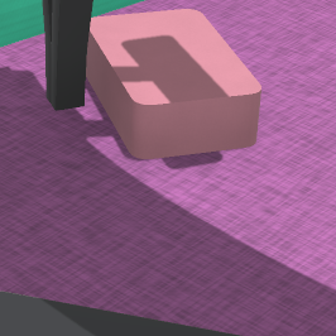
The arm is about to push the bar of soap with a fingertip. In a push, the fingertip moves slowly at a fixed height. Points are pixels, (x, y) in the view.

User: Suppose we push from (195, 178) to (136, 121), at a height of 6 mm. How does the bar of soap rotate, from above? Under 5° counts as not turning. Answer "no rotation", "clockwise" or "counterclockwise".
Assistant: clockwise
